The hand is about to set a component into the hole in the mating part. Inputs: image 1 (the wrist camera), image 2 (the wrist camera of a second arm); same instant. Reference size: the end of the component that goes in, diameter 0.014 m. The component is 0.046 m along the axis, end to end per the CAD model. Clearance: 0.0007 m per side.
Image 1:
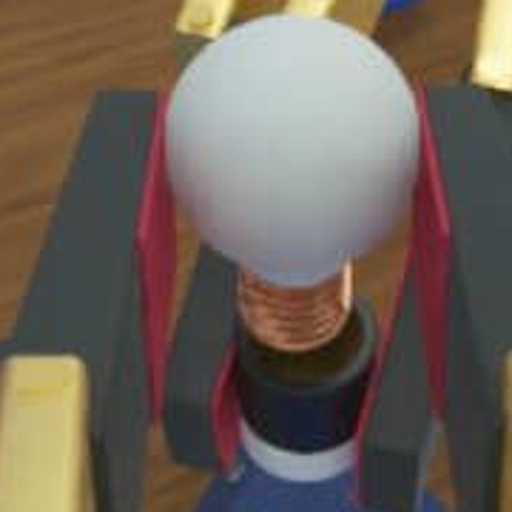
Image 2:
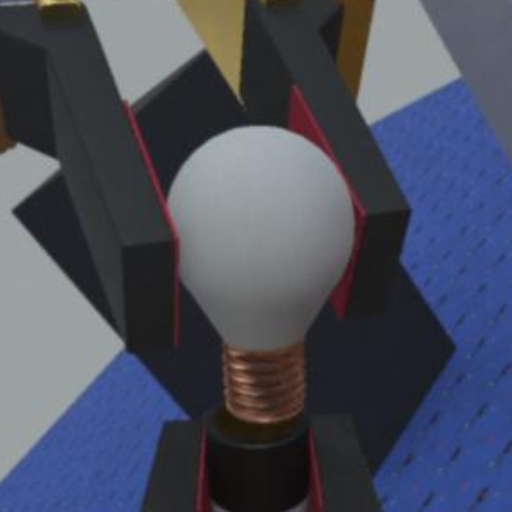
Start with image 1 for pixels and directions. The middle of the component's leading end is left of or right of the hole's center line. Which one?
Left
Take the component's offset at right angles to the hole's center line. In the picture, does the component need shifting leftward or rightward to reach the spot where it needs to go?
It needs shifting rightward.
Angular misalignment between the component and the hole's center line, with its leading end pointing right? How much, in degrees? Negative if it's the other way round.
0
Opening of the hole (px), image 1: x=305, y=331
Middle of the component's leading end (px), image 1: x=295, y=309
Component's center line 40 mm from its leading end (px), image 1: x=291, y=91
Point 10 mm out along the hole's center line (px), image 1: x=305, y=285
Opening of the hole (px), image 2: x=256, y=417
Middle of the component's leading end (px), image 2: x=265, y=404
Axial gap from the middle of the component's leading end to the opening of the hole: 3.1 mm
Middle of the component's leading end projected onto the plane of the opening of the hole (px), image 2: x=266, y=420
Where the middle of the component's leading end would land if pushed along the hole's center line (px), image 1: x=295, y=323
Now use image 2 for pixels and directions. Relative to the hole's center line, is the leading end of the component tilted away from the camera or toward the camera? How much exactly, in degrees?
0°
